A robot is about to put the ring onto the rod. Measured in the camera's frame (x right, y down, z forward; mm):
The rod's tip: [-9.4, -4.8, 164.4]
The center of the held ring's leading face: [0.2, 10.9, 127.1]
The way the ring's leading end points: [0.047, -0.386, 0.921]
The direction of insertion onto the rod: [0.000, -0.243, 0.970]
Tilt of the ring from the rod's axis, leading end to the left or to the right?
Right

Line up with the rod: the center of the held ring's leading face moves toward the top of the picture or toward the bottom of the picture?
Up

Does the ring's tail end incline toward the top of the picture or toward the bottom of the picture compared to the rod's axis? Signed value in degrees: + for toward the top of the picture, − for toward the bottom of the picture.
-8.7

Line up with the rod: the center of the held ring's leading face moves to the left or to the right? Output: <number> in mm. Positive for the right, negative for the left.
-9.5
